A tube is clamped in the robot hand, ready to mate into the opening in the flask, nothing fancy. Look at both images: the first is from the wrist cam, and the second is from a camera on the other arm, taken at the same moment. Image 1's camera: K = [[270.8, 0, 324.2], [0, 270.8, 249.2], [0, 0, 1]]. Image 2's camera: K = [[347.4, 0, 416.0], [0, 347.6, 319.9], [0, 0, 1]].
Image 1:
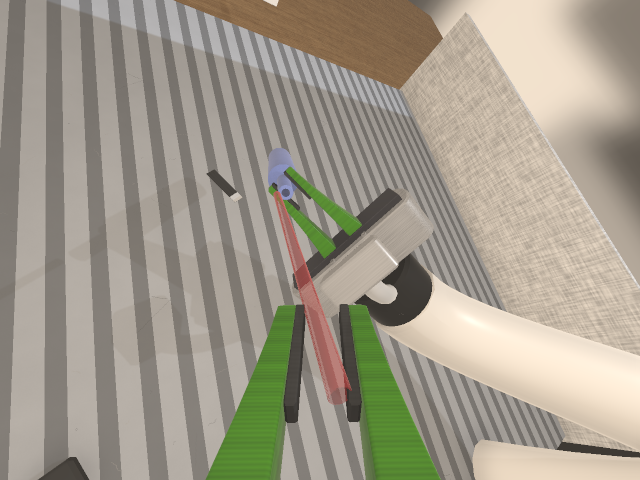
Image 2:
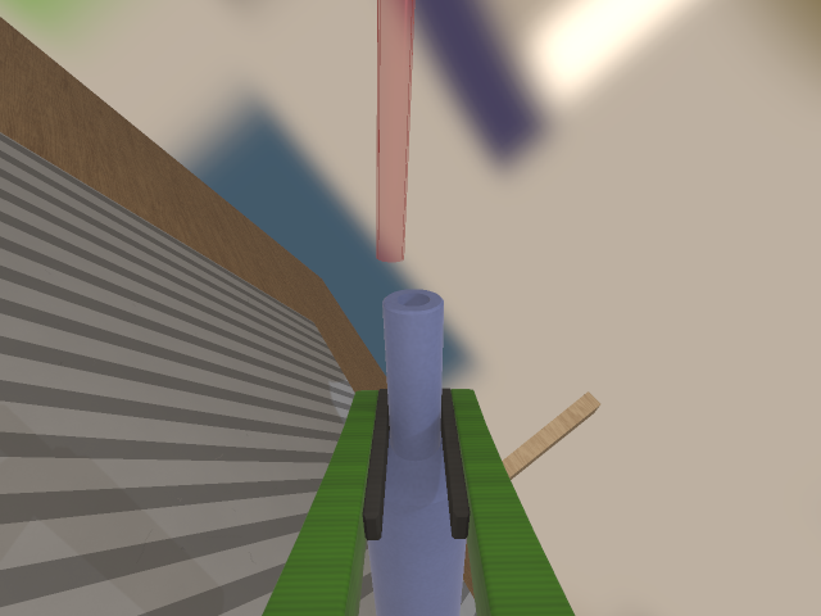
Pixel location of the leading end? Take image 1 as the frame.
(277, 194)
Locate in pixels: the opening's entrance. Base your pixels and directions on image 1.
(285, 192)
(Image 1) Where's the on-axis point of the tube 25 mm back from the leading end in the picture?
(280, 206)
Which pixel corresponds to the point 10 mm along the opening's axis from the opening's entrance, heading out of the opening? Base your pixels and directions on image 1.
(286, 197)
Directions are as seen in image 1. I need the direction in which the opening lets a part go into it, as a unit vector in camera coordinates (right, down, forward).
[-0.17, -0.47, 0.87]
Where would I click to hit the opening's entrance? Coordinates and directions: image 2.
(413, 299)
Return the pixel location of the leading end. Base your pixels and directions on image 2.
(390, 257)
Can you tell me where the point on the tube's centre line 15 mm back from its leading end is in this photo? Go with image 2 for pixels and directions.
(392, 158)
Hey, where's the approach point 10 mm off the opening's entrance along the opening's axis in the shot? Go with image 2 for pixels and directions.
(412, 237)
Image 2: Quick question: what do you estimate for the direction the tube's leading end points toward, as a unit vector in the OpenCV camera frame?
[-0.06, 0.89, 0.46]
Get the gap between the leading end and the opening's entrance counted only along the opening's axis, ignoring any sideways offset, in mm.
5.7 mm
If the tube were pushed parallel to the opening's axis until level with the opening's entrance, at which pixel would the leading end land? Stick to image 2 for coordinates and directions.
(391, 289)
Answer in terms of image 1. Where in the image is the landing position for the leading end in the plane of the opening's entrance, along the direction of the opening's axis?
(276, 192)
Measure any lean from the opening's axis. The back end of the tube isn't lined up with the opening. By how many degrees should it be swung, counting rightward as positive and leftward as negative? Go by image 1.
-4°
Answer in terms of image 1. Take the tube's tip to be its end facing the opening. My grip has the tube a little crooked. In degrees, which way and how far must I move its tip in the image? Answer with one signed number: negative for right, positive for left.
-4°
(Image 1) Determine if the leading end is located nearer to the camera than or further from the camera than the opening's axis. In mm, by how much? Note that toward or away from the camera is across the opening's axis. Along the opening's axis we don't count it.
Nearer, 1.0 mm
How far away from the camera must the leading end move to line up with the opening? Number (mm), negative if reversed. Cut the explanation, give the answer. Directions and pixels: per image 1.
1.0
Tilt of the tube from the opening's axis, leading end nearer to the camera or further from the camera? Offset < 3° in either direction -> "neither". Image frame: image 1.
neither
